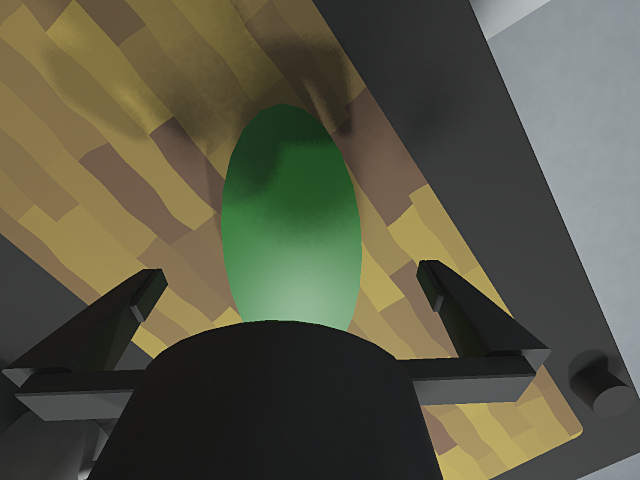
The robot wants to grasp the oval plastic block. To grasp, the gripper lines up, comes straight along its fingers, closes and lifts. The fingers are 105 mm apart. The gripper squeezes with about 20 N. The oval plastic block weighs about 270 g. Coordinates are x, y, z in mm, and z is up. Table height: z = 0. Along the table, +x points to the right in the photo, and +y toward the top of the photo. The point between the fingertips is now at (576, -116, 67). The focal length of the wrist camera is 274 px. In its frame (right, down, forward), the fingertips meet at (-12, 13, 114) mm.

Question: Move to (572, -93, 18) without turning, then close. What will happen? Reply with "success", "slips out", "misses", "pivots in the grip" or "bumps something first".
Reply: success

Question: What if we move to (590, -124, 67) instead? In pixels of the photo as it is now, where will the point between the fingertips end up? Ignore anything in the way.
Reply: (327, 287)

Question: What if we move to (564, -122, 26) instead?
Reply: (277, 251)

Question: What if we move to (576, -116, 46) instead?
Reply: (295, 253)

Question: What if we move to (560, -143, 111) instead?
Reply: (230, 418)
